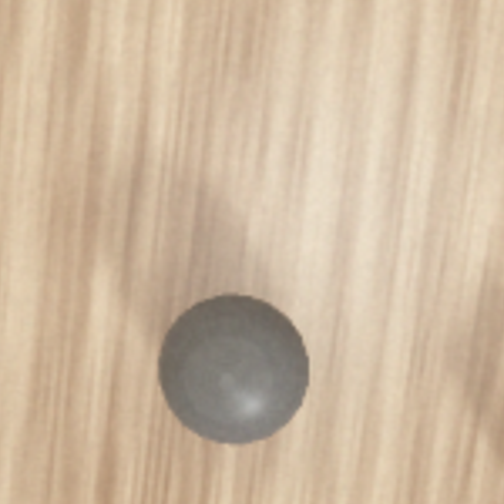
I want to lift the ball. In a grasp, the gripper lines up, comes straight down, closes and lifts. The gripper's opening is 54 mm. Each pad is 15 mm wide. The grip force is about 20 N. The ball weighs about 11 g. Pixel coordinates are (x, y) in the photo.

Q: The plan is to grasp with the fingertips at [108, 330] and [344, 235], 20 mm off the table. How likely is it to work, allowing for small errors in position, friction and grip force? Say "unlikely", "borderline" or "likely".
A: unlikely
